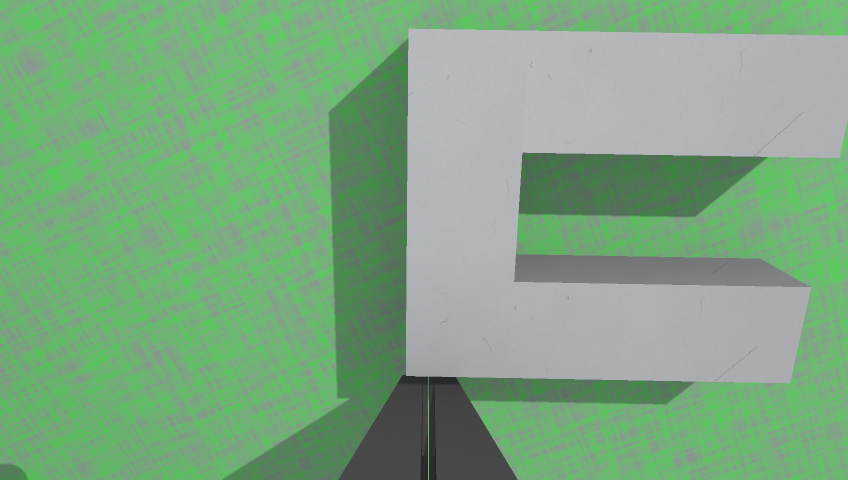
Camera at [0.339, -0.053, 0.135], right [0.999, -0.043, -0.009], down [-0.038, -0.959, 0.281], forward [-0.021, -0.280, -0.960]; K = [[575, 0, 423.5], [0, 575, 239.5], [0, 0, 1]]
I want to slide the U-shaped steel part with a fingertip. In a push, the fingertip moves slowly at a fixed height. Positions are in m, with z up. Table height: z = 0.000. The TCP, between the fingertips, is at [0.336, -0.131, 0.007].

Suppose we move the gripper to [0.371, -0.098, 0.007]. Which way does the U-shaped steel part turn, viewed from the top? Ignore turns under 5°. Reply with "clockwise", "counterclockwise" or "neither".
neither
